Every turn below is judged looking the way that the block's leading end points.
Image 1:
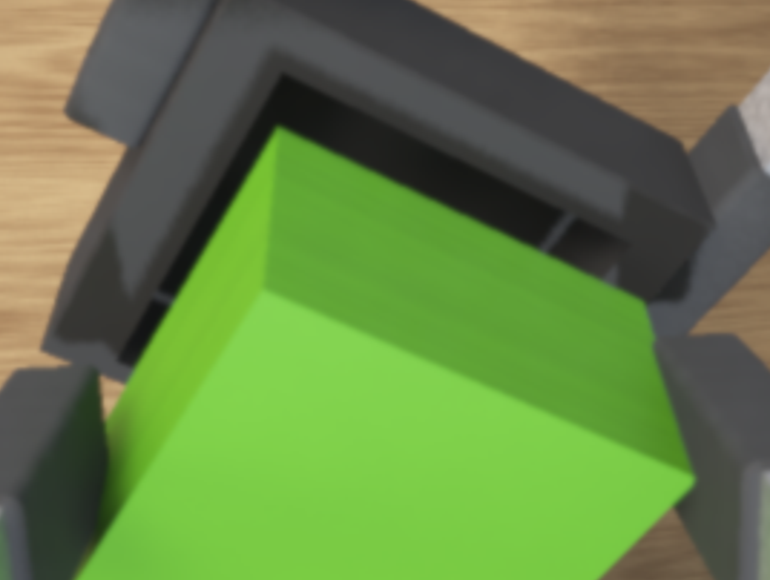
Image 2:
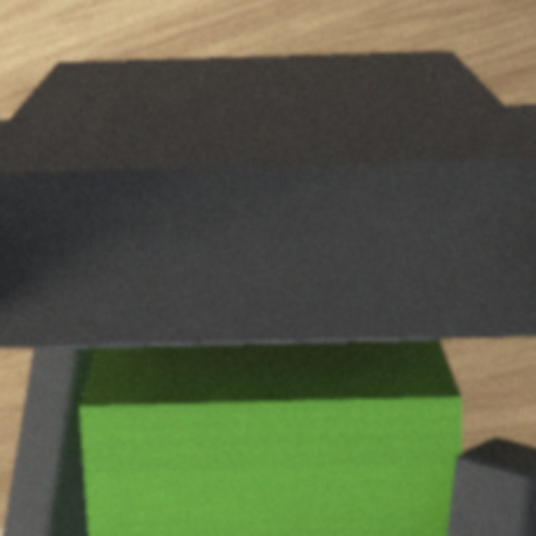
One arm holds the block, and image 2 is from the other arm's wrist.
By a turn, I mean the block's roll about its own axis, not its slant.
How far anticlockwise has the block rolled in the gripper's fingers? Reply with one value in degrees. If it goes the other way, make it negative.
-32
